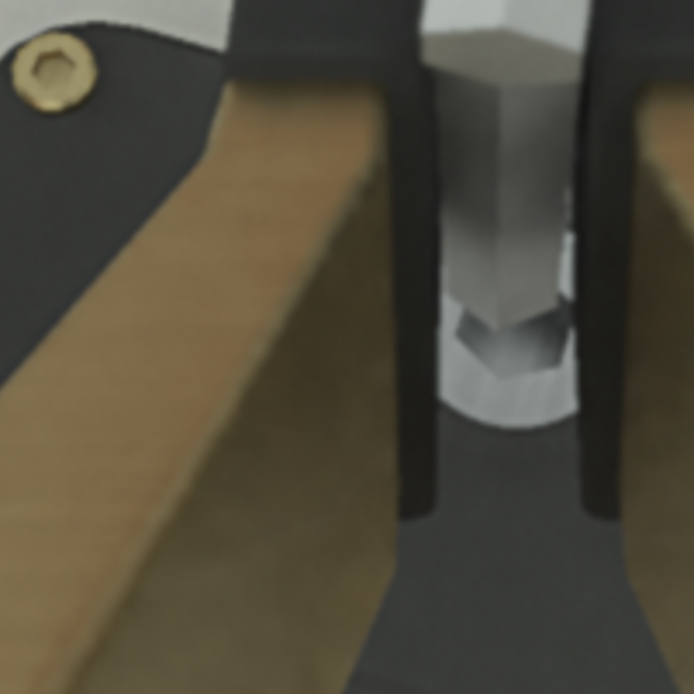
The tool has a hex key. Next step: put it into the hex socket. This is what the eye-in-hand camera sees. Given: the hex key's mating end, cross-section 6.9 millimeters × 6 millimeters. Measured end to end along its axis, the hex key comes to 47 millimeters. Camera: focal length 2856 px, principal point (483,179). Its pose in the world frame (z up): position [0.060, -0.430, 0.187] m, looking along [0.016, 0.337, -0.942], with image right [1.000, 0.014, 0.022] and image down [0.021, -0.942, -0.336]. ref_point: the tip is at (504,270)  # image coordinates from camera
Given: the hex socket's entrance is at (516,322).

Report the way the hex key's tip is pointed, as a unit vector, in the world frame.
[0.02, 0.05, -1.00]
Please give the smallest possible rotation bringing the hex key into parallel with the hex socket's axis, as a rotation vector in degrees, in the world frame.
[-3, 1, 0]
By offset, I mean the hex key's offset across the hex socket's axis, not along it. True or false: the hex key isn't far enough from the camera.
True
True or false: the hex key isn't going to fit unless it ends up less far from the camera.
False
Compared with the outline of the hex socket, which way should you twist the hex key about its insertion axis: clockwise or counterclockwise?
Twist it clockwise.
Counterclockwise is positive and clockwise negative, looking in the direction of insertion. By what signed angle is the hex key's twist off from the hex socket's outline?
+10°
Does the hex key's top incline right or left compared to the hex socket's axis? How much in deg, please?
1 degree left
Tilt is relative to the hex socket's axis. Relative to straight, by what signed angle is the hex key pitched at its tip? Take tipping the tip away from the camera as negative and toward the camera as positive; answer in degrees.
-3°
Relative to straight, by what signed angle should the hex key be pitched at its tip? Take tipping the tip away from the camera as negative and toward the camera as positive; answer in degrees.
+3°
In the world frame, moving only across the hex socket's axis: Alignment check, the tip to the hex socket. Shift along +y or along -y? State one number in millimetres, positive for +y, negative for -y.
+4.5
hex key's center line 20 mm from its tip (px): (507,158)
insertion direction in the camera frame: [-0.02, 0.34, 0.94]
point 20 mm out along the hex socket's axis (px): (528,216)
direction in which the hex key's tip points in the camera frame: [0.00, 0.29, 0.96]
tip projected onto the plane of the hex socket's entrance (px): (492,392)
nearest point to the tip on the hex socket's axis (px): (531,191)
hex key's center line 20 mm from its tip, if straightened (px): (517,137)
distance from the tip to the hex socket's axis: 4.7 mm
